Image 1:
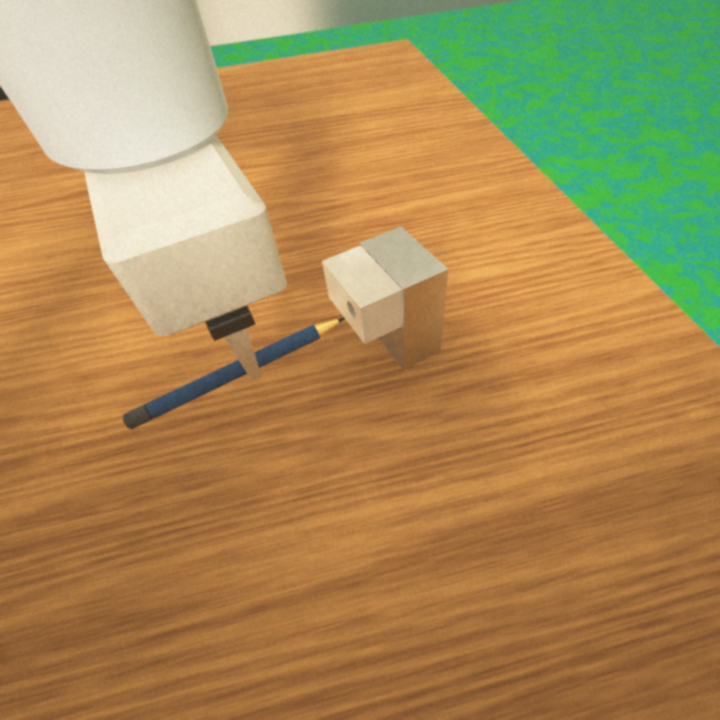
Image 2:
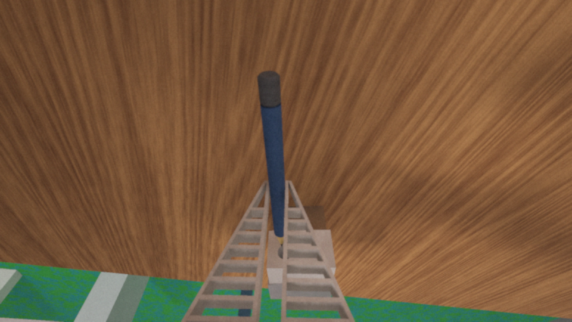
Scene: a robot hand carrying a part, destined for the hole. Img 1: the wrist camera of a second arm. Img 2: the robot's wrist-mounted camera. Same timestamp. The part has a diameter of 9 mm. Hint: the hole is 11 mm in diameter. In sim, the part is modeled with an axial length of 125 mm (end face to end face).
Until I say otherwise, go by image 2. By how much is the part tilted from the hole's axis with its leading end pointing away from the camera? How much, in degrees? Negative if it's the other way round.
-2

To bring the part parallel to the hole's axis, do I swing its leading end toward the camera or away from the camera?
Away

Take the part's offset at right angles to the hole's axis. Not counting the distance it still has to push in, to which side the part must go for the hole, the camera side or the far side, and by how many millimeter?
To the camera side, 2 mm.
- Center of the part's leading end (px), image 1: (344, 318)
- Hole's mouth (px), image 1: (351, 309)
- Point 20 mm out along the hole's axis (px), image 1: (320, 323)
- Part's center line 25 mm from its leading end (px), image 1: (305, 336)
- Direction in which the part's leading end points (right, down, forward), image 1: [0.86, -0.44, 0.24]
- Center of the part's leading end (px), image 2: (281, 245)
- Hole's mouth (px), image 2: (285, 252)
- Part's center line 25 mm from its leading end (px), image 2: (280, 225)
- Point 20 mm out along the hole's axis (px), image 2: (284, 237)
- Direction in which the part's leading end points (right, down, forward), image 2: [0.03, 0.76, 0.65]
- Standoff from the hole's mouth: 6 mm
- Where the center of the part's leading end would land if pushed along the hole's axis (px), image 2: (282, 249)
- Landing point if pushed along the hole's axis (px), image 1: (353, 314)
